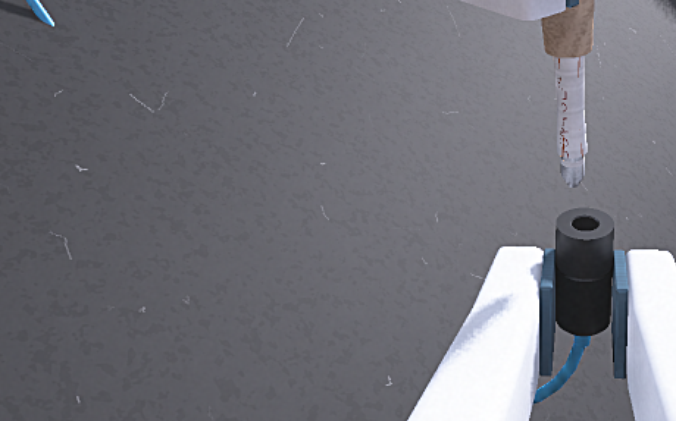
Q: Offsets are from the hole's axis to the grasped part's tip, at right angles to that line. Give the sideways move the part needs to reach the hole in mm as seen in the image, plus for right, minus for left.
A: +2.5 mm
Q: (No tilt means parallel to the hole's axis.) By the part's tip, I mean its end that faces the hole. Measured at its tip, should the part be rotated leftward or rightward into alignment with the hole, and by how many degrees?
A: Leftward, 3°
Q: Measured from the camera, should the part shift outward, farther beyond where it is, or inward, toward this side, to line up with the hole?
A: Inward
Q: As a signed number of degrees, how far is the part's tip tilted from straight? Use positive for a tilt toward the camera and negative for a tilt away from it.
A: -3°
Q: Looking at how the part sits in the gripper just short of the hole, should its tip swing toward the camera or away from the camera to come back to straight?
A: Its tip should swing 3° toward the camera.
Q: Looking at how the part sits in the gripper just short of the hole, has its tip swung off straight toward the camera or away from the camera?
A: Its tip has swung 3° away from the camera.
